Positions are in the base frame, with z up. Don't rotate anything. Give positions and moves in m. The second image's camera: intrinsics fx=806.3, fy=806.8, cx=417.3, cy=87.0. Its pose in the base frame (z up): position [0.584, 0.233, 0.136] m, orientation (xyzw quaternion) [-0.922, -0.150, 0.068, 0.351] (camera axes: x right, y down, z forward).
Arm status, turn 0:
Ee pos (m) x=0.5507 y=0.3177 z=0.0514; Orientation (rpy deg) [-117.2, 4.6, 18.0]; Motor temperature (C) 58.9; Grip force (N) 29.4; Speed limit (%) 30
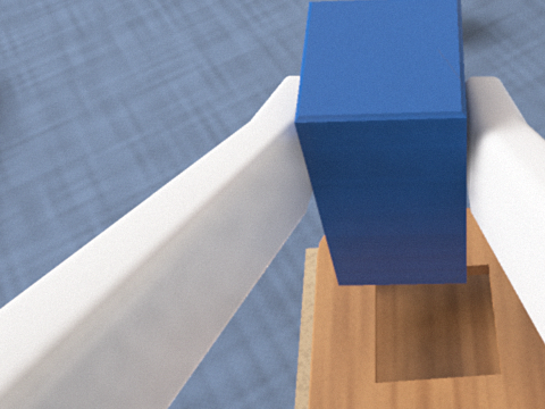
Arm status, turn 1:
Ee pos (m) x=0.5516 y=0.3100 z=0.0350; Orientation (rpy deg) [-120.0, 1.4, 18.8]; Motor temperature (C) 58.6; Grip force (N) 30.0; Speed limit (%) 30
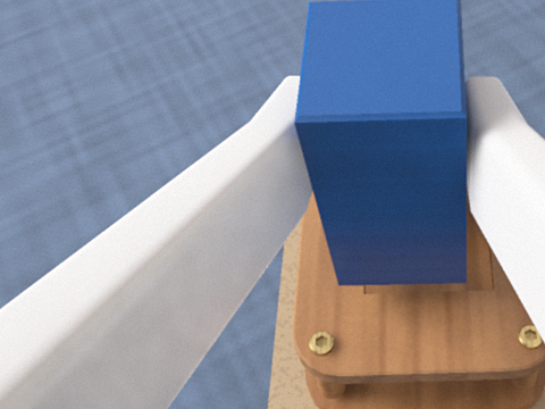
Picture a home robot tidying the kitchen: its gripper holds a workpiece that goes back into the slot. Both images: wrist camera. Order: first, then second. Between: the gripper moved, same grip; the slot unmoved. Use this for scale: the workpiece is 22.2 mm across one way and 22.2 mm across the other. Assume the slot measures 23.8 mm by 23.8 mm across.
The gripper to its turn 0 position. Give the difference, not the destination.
x=-0.0009 y=0.0077 z=0.0164
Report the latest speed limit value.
30%
